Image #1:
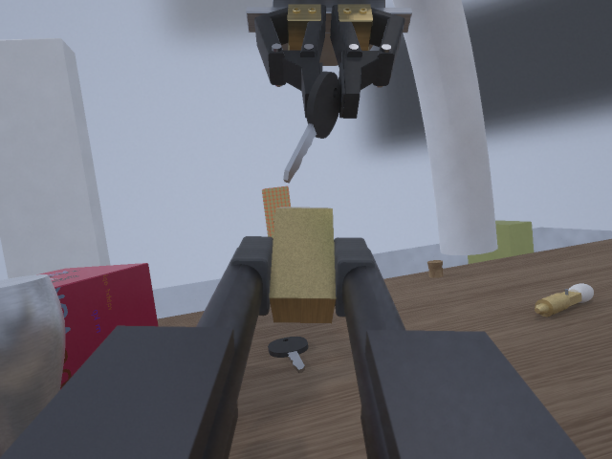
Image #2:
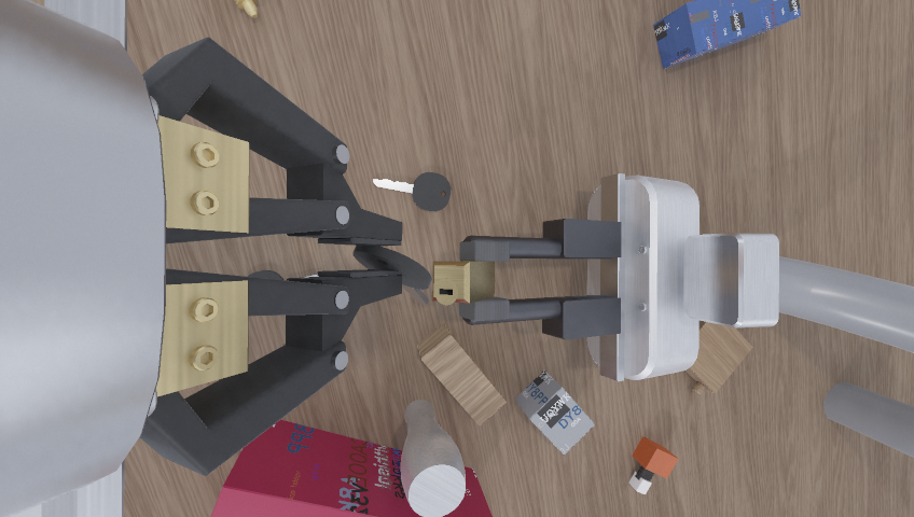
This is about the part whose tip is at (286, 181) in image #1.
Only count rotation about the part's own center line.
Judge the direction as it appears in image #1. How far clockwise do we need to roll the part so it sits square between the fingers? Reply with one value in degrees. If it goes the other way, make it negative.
17
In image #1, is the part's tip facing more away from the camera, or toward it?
Toward
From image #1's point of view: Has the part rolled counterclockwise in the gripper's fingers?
Yes
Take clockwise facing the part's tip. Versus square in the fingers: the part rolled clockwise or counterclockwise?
Counterclockwise
